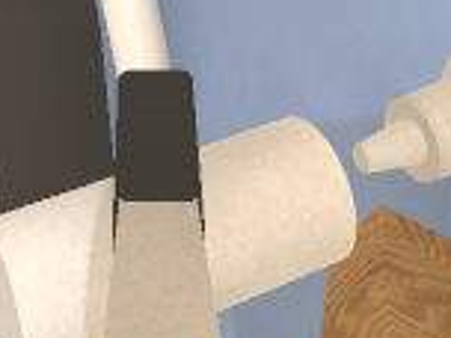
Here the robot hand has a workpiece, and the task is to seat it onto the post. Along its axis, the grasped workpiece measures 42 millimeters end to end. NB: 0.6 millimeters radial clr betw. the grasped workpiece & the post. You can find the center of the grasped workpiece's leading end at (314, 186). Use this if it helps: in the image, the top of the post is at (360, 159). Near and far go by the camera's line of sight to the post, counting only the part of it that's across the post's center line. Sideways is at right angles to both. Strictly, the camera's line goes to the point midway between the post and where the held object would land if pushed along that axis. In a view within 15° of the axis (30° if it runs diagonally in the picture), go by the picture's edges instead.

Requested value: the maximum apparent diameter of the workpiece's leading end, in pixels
151 px

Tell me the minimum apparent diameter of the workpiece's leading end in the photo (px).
65 px

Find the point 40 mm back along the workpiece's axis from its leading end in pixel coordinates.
(15, 299)

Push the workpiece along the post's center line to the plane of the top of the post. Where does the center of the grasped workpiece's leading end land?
(381, 160)

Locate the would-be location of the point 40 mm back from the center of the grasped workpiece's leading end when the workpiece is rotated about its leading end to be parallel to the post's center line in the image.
(15, 299)

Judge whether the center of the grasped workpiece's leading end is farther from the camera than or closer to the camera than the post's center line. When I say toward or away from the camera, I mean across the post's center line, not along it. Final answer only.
Closer

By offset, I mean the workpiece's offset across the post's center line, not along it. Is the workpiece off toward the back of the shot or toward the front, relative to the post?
Toward the front
